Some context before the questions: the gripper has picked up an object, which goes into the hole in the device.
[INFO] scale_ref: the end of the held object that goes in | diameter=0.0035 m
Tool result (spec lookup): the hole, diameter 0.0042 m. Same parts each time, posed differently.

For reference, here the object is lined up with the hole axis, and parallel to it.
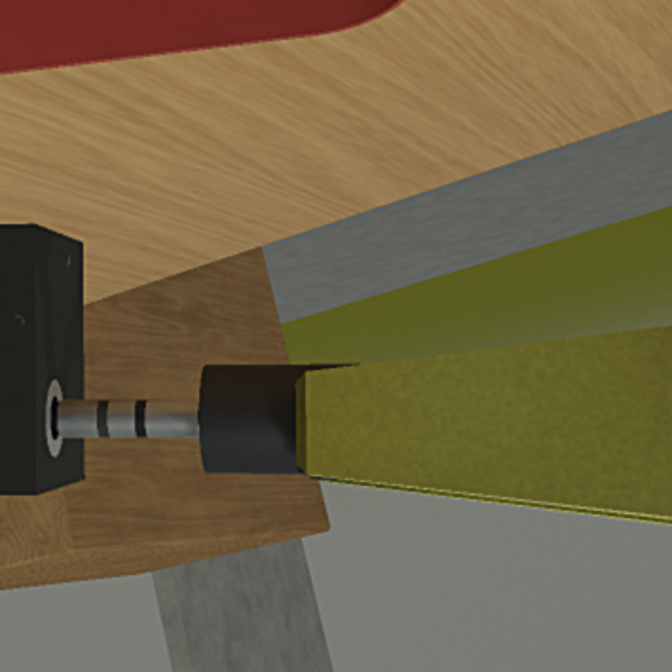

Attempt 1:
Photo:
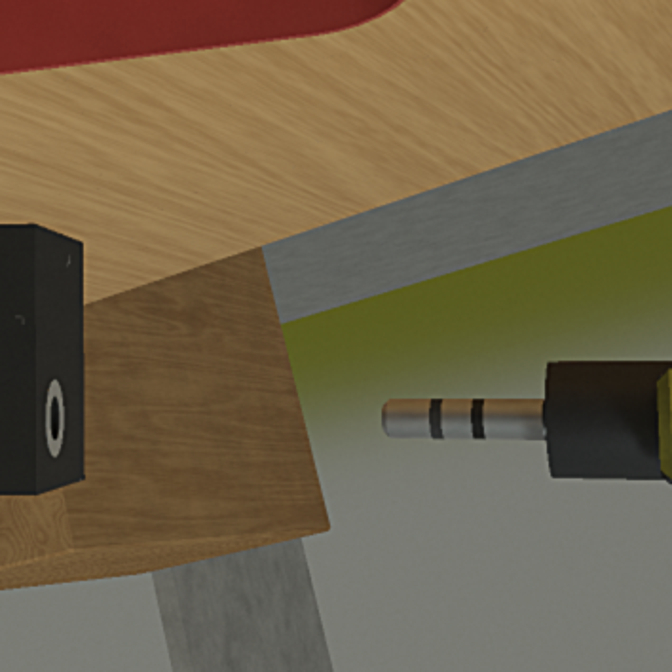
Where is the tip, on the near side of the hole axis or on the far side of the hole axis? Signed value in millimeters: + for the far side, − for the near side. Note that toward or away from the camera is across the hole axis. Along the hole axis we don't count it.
0.2
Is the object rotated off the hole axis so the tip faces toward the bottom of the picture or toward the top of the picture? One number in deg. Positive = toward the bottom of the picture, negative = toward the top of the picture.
0
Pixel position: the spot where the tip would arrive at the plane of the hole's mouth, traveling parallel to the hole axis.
(55, 417)
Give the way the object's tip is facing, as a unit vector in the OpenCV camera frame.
[-0.91, 0.04, 0.41]

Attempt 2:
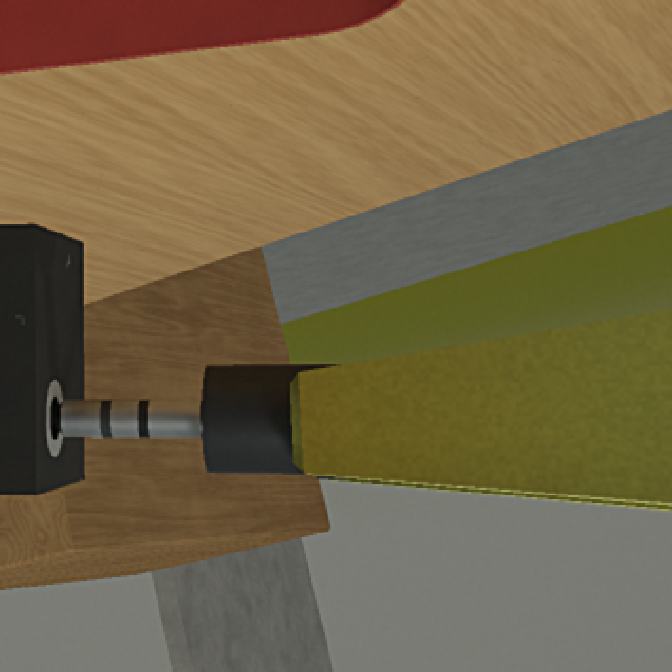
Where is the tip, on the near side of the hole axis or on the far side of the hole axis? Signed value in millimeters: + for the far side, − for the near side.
1.1
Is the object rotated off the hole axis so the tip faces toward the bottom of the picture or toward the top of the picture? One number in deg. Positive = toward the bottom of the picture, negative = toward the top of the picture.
0
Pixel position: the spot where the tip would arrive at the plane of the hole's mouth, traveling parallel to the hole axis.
(57, 418)
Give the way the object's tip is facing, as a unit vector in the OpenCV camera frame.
[-0.97, 0.02, 0.24]

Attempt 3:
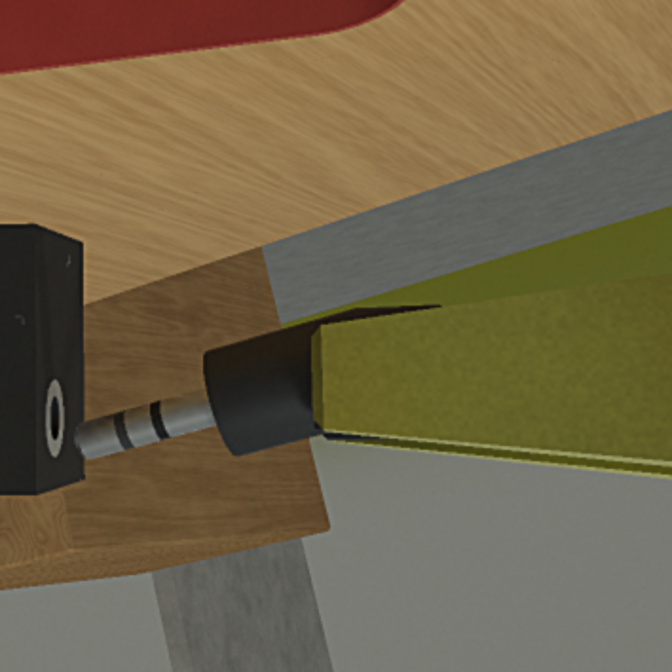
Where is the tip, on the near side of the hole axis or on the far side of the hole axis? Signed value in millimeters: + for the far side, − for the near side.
-0.1
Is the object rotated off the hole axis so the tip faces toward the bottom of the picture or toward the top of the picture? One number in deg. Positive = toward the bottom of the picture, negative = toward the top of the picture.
15
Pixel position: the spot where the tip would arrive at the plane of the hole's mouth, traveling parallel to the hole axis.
(54, 442)
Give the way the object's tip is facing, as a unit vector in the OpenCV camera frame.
[-0.90, 0.29, 0.31]

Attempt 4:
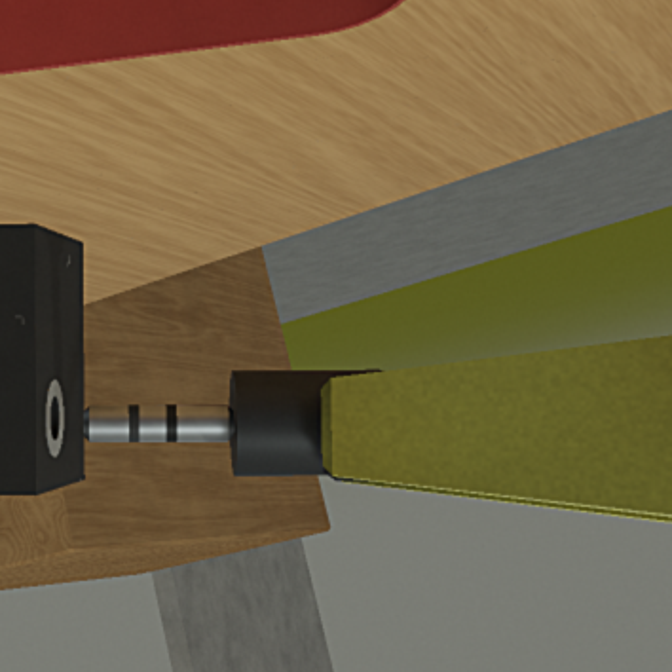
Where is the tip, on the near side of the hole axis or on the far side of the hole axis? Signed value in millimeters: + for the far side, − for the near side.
2.7
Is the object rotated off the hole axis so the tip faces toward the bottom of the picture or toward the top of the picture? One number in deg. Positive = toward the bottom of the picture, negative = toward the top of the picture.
0
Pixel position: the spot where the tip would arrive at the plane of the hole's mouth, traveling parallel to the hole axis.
(61, 423)
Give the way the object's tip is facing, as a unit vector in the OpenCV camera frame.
[-1.00, 0.01, 0.07]
